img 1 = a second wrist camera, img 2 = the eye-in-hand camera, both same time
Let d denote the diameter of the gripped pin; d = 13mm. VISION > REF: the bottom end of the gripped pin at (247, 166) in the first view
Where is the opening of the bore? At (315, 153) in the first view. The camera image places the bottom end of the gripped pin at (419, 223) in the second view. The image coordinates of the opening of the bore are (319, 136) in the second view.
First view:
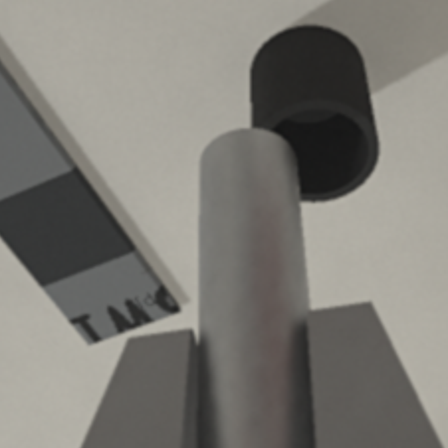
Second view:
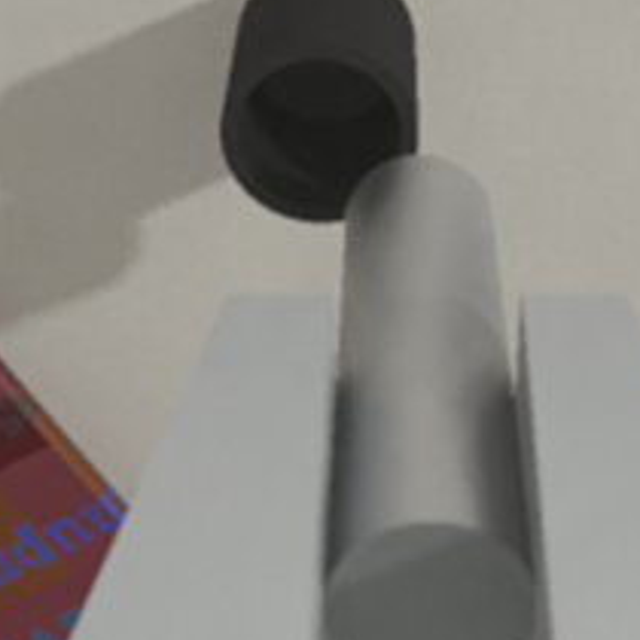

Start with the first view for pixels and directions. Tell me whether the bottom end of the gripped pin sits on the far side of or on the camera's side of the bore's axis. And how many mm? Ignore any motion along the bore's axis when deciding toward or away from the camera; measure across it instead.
4 mm to the camera's side
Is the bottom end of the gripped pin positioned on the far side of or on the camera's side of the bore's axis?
camera's side
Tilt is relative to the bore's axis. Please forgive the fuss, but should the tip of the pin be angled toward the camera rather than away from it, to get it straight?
No
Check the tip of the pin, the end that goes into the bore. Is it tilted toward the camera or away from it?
Toward the camera
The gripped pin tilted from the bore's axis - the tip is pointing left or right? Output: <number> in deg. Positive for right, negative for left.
-1
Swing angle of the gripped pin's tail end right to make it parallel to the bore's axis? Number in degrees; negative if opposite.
-1
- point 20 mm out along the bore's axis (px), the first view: (325, 246)
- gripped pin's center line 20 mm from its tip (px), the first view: (252, 274)
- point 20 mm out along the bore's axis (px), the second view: (311, 248)
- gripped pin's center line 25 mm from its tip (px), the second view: (423, 365)
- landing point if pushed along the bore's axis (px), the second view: (418, 184)
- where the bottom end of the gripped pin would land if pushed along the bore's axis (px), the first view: (247, 134)
